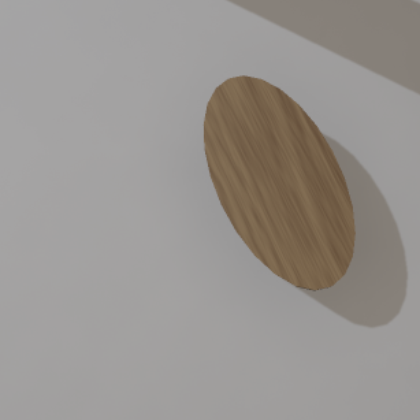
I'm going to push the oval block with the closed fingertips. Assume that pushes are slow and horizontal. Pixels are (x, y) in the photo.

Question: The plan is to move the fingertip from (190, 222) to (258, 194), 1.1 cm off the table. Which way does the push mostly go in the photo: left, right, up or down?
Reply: right

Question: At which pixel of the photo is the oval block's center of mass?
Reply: (279, 184)

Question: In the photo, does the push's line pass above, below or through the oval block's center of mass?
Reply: Through it

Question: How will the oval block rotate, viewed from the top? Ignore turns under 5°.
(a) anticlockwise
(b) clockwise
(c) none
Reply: c
